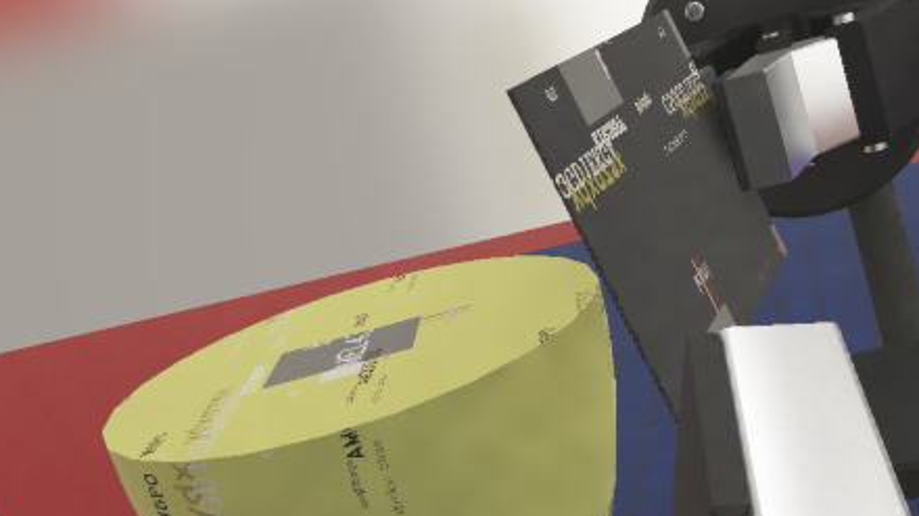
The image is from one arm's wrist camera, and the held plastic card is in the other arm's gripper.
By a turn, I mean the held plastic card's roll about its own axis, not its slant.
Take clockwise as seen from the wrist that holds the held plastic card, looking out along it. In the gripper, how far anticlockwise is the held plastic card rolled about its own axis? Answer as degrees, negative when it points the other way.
-11
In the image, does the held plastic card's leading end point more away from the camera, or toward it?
toward
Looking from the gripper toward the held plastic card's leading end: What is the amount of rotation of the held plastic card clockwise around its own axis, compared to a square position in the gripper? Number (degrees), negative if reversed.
11
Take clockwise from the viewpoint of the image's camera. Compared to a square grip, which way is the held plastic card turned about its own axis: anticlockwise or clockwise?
anticlockwise
